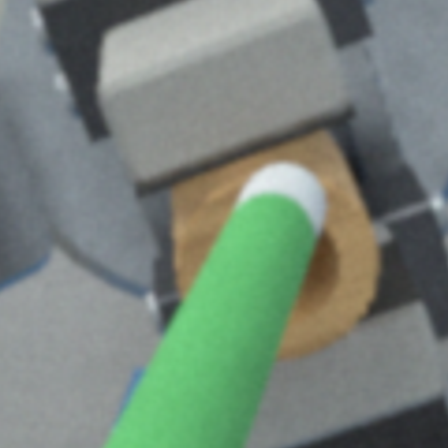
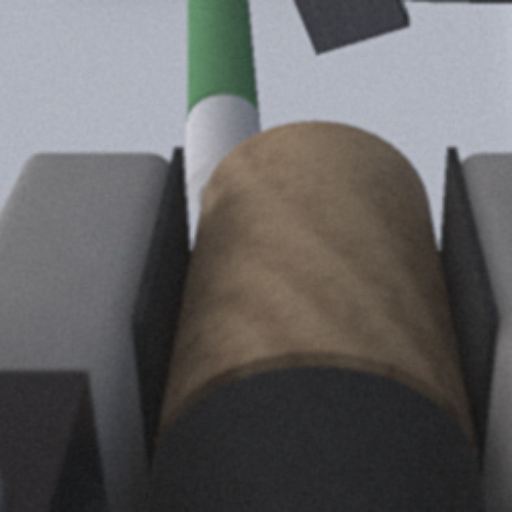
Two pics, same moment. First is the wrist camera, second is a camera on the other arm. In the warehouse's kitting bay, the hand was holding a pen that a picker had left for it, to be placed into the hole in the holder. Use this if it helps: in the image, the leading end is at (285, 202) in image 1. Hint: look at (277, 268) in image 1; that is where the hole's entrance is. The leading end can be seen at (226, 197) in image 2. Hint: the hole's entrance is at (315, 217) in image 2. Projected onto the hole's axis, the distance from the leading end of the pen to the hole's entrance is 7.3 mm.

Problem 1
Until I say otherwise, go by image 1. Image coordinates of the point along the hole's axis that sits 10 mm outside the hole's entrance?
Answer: (285, 303)
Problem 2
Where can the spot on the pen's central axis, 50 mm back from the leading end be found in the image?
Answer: (204, 386)
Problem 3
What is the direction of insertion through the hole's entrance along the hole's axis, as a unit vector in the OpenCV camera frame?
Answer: [0.05, -0.37, 0.93]
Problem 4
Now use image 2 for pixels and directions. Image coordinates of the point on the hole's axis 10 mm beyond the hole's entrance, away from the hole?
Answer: (315, 154)
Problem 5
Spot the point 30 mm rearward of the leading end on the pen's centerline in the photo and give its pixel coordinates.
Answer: (219, 22)
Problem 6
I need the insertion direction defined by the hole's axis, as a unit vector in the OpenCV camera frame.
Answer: [0.00, 0.46, -0.89]
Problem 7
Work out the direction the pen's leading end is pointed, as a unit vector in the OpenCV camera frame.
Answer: [0.10, 0.59, -0.80]
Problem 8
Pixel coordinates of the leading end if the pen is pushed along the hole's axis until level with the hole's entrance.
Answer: (219, 246)
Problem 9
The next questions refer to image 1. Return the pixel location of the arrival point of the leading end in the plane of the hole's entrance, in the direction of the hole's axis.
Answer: (279, 180)
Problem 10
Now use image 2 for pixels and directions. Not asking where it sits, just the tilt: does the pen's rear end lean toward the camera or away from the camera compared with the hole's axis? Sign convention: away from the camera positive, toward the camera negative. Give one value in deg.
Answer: -8.4
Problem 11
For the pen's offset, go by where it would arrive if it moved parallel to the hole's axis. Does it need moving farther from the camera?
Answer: No.
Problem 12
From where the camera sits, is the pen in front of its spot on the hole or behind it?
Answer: behind
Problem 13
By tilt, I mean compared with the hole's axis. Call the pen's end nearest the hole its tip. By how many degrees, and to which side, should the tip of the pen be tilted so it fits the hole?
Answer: 6.7° to the left
